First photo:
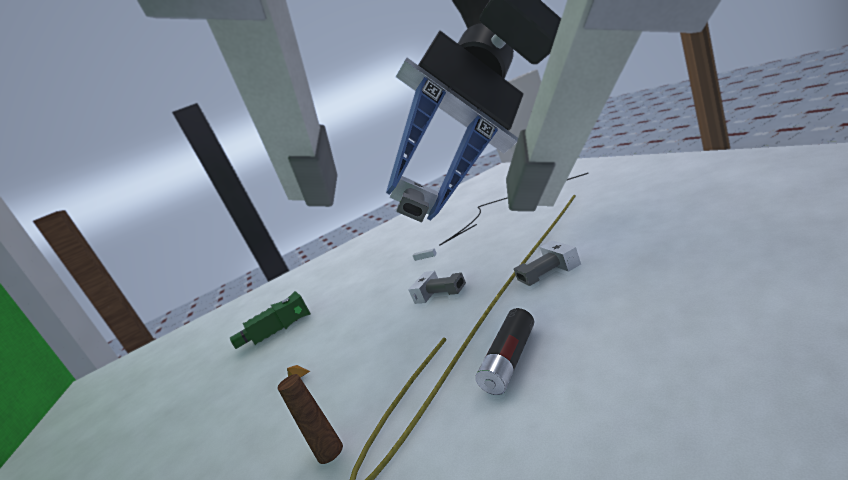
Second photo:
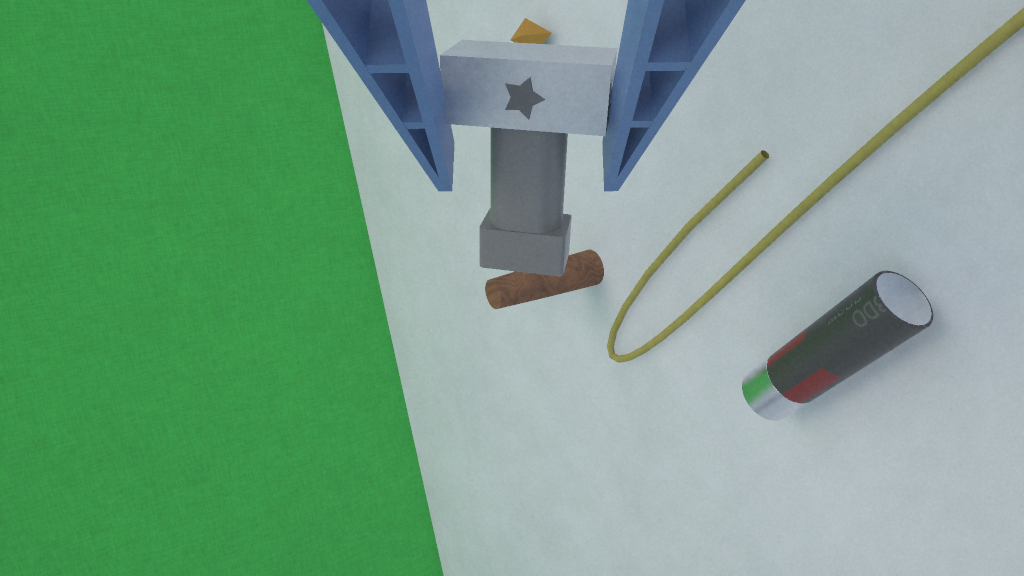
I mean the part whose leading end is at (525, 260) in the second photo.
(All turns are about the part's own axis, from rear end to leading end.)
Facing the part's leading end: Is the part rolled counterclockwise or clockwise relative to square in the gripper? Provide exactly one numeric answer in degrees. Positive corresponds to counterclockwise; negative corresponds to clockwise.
10
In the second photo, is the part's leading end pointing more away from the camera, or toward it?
away
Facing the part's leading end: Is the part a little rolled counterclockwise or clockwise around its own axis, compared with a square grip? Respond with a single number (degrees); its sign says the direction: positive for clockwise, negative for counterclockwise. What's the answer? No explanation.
-10
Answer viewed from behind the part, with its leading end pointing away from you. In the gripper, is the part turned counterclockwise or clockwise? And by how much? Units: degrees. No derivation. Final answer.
10° clockwise
